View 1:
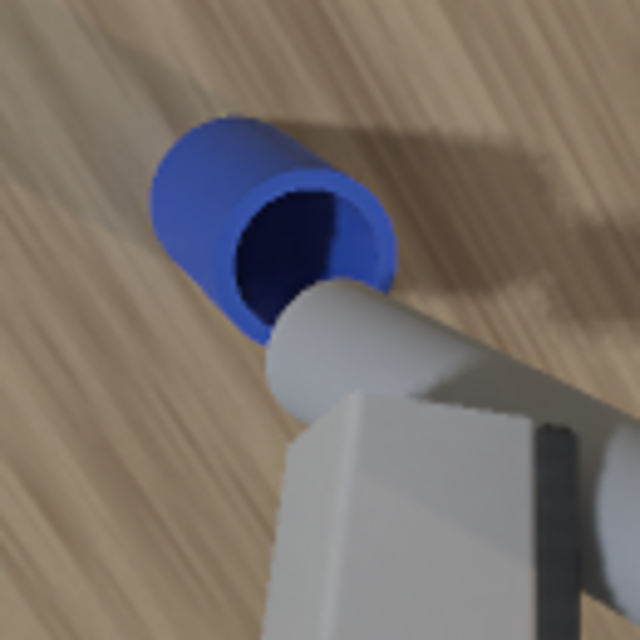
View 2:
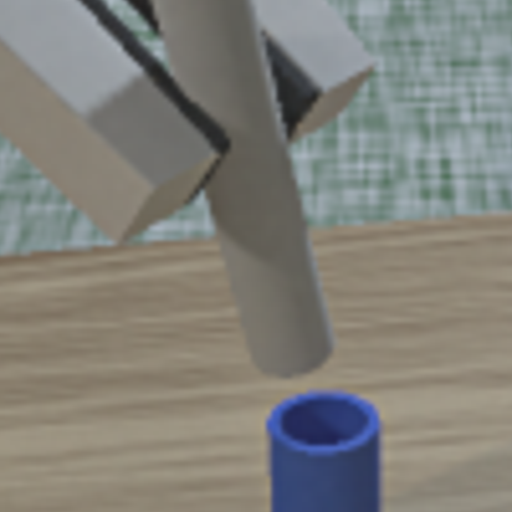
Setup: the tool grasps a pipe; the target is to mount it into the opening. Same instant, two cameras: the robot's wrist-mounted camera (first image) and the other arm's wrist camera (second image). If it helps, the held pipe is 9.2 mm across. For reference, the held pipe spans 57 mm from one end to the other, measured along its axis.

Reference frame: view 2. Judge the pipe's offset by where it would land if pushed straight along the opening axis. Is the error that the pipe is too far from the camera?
Yes
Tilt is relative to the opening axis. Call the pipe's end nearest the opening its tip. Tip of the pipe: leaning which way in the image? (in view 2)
Right
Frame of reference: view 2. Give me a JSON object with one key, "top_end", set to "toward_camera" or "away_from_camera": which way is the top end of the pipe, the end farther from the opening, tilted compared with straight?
{"top_end": "toward_camera"}
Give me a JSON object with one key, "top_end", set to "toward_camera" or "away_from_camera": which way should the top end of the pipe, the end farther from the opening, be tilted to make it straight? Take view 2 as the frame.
{"top_end": "away_from_camera"}
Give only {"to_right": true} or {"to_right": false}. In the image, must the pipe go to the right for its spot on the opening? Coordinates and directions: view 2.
{"to_right": true}
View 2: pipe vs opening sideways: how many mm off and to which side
3.0 mm, left
